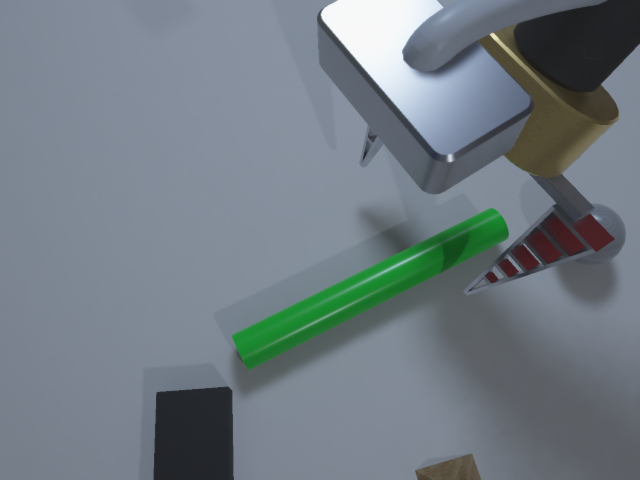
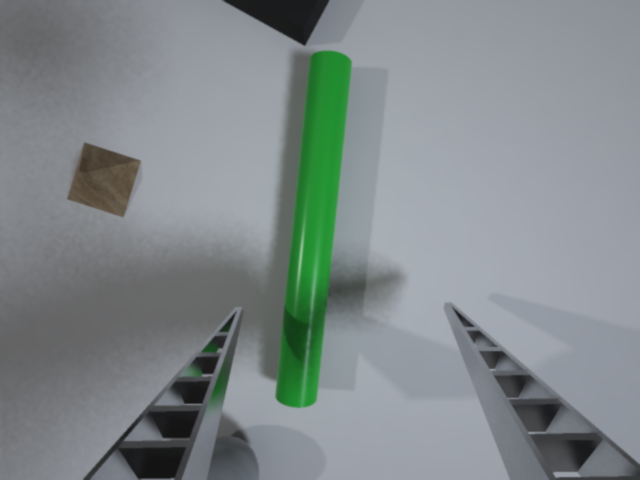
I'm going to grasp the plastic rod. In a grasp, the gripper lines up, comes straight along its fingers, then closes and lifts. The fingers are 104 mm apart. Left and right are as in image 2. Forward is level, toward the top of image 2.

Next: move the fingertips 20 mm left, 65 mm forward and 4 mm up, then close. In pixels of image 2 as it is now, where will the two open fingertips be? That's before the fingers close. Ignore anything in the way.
(201, 182) and (408, 177)

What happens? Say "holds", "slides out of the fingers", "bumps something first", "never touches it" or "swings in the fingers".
never touches it
